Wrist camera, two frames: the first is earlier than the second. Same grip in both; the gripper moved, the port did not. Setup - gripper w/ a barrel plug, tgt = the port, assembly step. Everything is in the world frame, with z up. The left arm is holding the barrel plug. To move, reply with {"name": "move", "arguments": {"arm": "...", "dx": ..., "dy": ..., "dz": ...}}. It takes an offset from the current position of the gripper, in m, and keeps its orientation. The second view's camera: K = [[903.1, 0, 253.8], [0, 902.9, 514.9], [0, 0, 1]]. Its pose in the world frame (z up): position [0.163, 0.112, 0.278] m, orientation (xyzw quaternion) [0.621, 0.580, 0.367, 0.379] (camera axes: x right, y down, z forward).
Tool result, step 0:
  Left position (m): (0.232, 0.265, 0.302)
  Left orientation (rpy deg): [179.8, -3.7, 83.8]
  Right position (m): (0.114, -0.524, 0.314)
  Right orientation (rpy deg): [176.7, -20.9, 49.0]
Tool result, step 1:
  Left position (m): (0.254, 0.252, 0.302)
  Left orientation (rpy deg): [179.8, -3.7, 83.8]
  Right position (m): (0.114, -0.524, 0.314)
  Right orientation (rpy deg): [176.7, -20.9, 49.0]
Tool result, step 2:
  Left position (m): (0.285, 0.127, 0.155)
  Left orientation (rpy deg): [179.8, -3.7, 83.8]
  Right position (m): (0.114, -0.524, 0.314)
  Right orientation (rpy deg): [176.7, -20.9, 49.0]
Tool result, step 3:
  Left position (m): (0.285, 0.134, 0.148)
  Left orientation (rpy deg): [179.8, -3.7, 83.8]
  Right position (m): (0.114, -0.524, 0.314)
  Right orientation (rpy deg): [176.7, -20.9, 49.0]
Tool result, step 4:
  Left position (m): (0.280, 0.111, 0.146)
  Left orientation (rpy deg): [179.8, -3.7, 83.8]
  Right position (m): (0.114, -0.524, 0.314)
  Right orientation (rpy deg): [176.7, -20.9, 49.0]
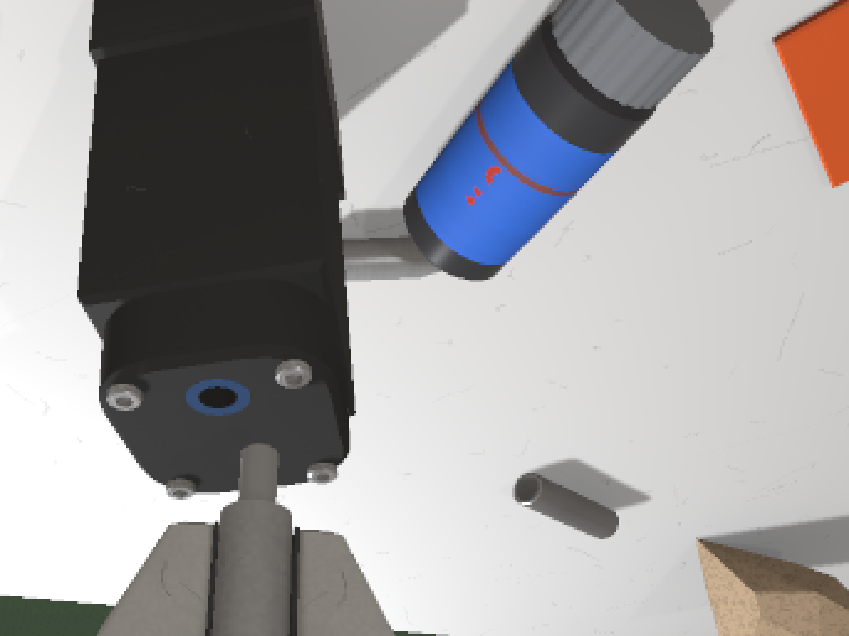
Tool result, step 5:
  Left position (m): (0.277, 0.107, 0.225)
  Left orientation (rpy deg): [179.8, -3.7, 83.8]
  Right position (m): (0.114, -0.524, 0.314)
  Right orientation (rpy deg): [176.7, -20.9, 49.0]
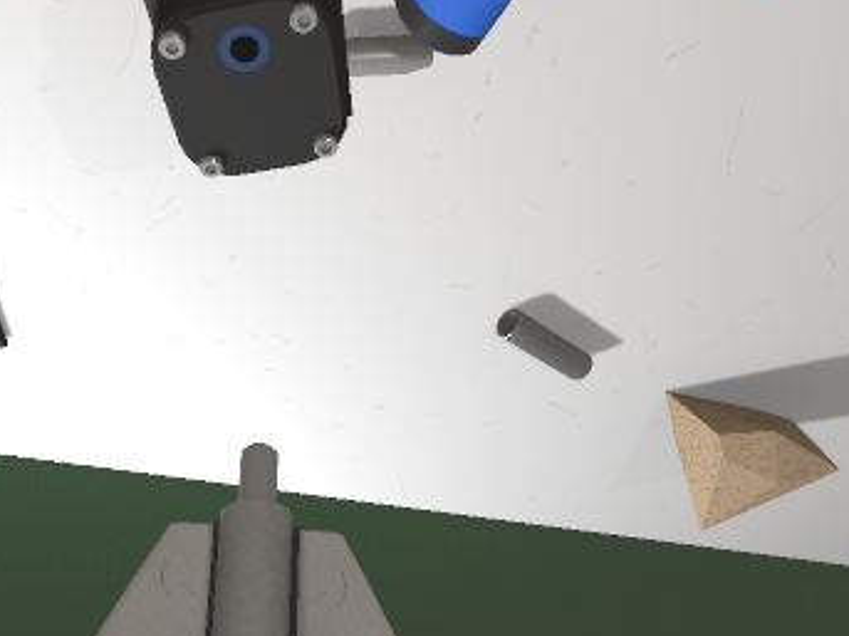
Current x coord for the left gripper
0.277 m
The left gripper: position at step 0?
(0.232, 0.265, 0.302)
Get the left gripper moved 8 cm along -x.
{"name": "move", "arguments": {"arm": "left", "dx": -0.080, "dy": 0.000, "dz": 0.000}}
